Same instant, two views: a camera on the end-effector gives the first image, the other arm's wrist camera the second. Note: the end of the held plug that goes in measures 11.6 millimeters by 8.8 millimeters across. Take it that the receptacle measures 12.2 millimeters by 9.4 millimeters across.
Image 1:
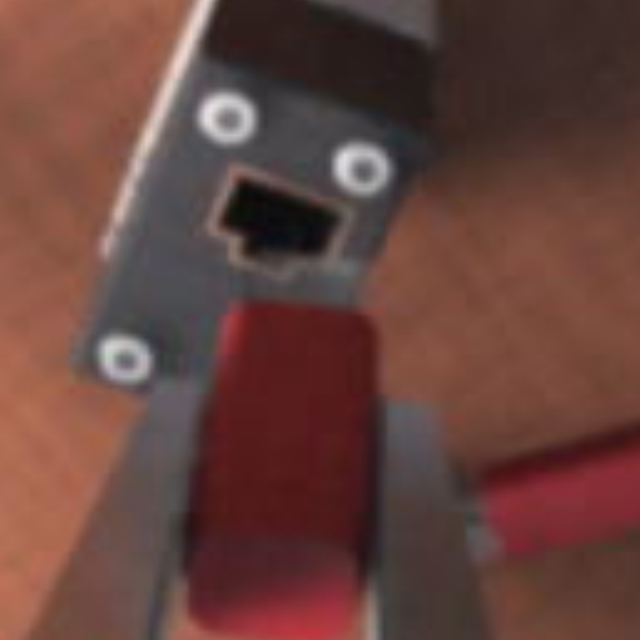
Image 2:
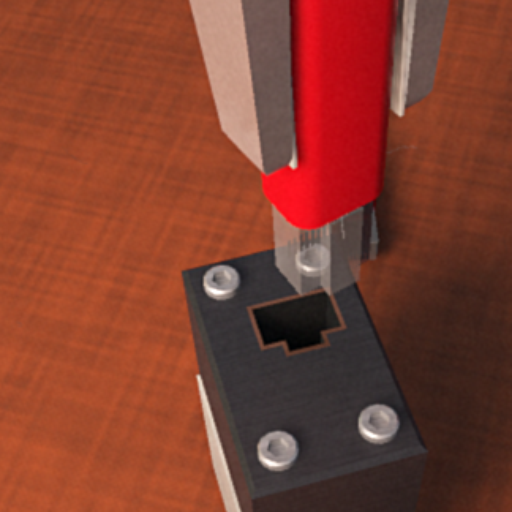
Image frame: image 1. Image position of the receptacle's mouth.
[280, 220]
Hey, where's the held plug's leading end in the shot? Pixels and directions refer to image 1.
[309, 283]
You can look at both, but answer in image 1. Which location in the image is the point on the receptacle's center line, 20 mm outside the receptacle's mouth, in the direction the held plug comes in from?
[267, 305]
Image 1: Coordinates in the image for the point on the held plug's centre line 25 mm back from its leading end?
[294, 406]
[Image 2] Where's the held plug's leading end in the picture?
[322, 263]
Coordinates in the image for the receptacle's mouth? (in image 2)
[296, 317]
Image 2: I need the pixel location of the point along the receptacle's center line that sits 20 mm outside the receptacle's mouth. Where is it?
[294, 228]
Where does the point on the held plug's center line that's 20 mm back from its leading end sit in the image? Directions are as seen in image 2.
[322, 159]
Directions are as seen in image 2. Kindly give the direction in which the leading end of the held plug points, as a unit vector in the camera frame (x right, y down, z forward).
[0.04, 0.50, 0.87]
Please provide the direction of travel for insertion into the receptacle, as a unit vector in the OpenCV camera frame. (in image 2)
[0.03, 0.50, 0.87]
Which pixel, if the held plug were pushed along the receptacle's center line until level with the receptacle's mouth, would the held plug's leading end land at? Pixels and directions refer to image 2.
[321, 312]
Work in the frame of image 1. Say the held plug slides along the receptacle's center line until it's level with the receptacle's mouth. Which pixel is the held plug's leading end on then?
[314, 235]
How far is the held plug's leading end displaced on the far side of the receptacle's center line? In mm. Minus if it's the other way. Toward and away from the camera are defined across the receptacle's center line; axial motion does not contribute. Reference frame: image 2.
1
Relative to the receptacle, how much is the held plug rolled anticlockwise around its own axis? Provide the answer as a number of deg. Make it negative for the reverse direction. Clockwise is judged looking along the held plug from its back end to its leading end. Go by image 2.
16
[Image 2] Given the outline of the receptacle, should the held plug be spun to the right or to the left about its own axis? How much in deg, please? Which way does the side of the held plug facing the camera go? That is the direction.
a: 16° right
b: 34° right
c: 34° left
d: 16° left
d
